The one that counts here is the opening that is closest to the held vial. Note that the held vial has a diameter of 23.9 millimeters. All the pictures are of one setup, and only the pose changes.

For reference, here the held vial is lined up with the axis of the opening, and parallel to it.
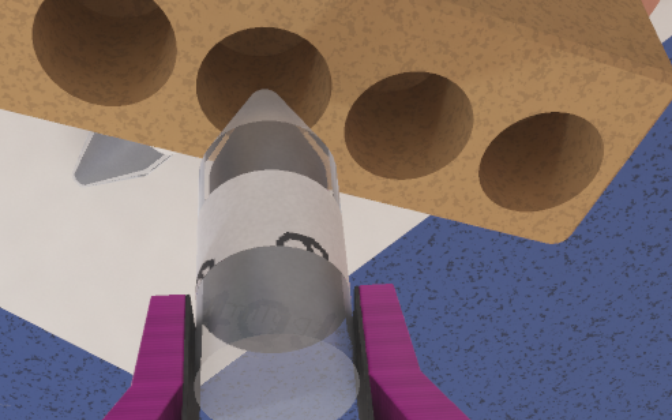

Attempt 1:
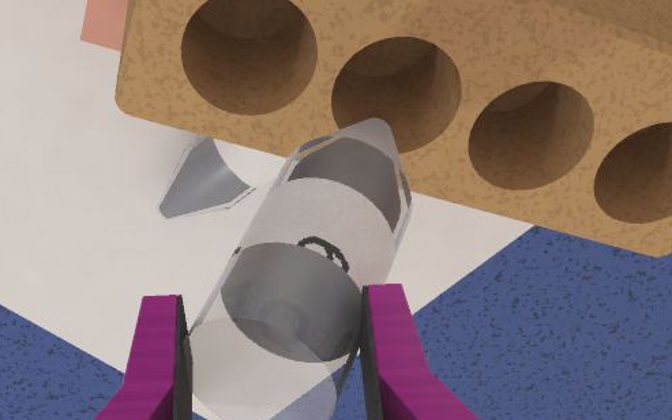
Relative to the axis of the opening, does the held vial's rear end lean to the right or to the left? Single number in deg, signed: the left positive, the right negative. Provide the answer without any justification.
20
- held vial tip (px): (376, 132)

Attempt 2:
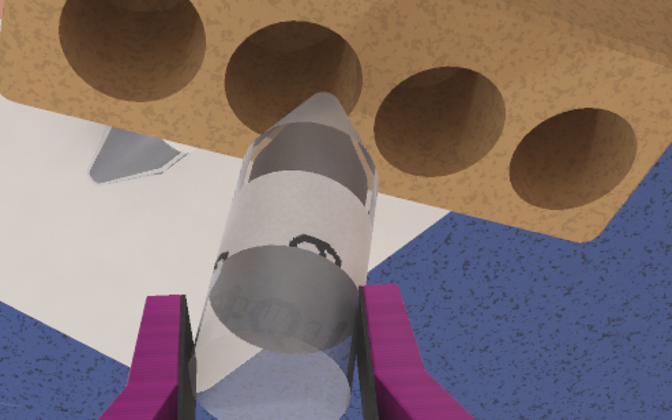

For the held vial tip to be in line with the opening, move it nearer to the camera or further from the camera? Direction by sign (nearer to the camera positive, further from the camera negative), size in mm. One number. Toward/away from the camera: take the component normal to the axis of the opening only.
3.4

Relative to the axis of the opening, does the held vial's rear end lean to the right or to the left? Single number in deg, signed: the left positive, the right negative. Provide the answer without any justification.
10
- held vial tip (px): (324, 105)

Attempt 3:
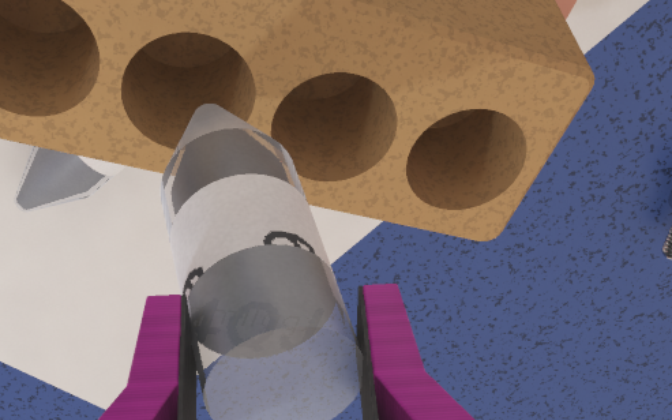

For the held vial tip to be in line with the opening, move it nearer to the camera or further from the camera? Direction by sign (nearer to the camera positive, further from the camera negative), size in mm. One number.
0.0

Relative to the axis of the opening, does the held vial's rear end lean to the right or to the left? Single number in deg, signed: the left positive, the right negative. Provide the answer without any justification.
-7
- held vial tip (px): (208, 117)

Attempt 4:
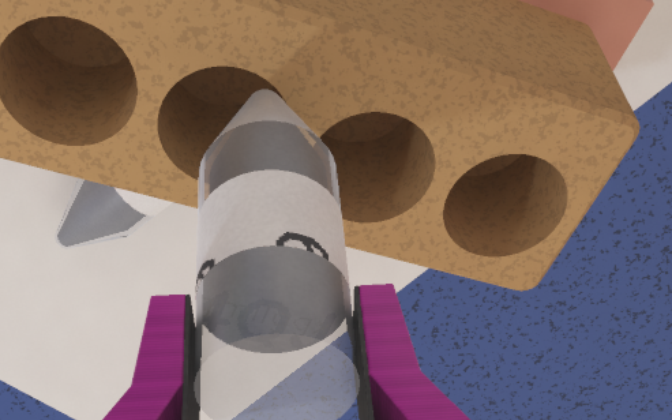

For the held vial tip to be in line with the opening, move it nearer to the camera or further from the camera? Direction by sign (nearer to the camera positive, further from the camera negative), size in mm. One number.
-5.8

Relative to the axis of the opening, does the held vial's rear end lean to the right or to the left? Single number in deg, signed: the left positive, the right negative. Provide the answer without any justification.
-1
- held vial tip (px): (264, 103)
